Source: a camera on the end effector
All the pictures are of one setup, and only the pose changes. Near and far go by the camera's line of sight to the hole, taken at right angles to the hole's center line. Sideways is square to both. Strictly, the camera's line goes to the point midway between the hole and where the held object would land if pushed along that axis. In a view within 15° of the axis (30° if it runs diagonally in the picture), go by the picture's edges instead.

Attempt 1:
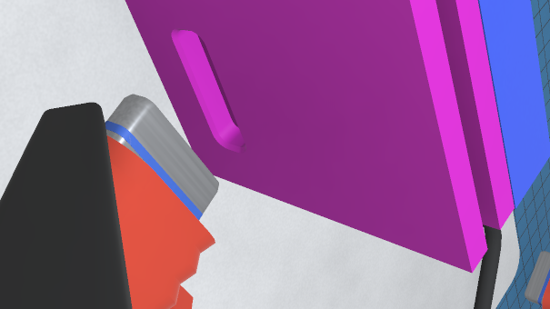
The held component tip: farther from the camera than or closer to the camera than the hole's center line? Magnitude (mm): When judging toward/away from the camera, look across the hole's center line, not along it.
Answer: 5.0 mm closer

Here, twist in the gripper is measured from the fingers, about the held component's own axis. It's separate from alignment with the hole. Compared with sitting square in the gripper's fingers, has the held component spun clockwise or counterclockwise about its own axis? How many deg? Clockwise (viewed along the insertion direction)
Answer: 6° counterclockwise

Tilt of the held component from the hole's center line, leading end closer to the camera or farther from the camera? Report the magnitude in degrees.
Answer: 8° closer
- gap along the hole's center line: 13.7 mm

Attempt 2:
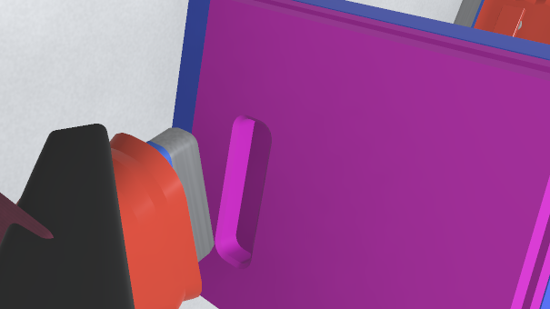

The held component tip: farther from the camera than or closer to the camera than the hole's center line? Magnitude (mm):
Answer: 3.4 mm farther

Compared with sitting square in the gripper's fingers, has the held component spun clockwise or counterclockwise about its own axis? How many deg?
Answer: 0°

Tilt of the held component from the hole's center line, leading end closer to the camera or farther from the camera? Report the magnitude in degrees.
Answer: 13° closer
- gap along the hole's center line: 7.3 mm

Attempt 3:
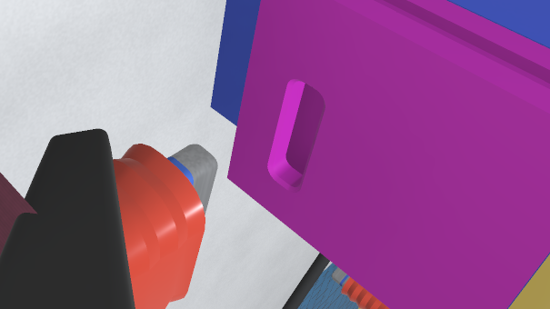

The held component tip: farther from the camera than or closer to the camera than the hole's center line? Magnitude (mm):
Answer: 0.4 mm farther

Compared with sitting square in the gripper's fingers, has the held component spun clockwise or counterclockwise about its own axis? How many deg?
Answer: 20° clockwise

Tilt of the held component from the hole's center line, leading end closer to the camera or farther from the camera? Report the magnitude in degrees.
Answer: 4° farther
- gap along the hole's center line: 25.4 mm

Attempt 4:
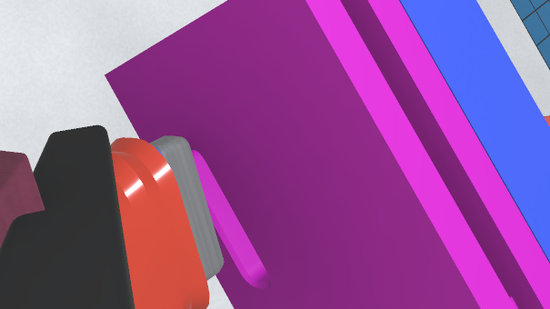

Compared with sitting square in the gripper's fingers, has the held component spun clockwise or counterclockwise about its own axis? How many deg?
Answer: 18° counterclockwise

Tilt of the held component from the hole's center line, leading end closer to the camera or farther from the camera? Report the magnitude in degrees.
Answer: 7° farther
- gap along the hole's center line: 3.1 mm

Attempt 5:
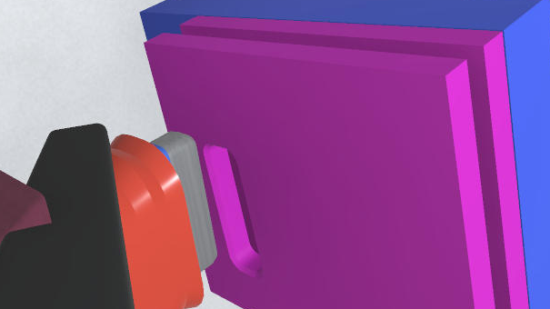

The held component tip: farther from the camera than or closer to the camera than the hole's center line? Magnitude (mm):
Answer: 5.0 mm closer

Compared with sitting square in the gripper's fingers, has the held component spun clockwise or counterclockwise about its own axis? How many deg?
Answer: 7° counterclockwise

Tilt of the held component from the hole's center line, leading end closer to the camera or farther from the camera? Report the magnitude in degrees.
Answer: 2° farther
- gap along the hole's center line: 7.5 mm

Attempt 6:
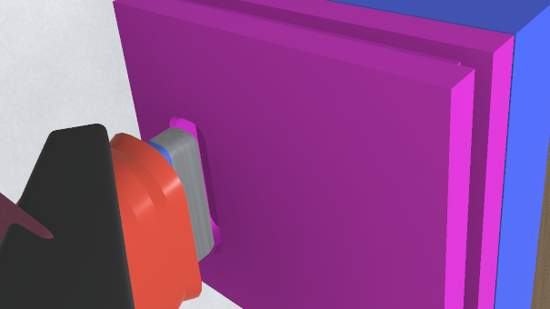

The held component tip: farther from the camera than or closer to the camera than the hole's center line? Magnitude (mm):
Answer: 0.0 mm

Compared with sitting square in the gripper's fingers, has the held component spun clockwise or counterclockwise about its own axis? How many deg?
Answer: 0°

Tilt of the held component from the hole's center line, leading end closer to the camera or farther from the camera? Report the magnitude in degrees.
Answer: 0°
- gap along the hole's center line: 0.5 mm

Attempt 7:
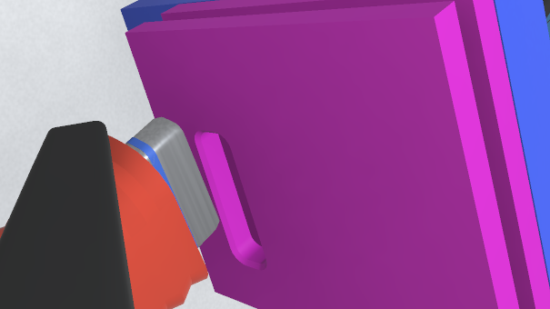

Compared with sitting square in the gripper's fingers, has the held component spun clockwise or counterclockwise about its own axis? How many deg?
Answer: 0°

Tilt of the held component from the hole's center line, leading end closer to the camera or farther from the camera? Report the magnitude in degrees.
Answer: 12° closer
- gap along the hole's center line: 5.5 mm
